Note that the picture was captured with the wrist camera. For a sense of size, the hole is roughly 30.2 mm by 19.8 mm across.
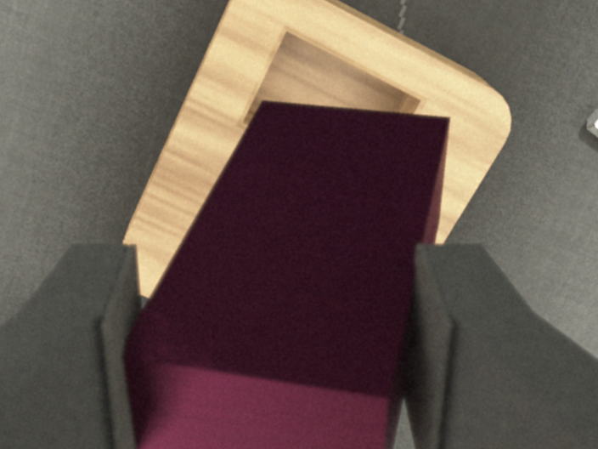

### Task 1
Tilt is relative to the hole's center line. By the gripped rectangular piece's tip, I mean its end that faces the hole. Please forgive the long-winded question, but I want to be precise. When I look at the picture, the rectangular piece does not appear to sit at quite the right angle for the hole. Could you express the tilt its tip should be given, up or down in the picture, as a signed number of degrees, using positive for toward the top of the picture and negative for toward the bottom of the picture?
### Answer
-13.7°

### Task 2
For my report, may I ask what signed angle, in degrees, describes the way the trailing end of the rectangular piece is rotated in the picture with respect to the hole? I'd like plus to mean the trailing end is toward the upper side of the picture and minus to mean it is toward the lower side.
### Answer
-13.7°

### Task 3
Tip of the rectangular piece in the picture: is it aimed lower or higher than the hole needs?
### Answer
higher

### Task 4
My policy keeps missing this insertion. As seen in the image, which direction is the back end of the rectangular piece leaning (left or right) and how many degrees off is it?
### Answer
Left, 15.4 degrees

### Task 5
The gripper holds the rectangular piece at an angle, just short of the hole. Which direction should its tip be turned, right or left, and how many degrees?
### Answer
Left, 15.4 degrees

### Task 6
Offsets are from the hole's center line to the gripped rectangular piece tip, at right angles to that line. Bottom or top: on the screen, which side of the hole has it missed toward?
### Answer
top

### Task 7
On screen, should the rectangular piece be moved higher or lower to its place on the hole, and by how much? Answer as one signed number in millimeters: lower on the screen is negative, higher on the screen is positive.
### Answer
-0.9 mm

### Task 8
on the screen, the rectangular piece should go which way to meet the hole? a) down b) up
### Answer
a

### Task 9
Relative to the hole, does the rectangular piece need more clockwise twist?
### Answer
Yes.

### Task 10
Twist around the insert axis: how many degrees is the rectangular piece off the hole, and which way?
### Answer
26.4°, counterclockwise
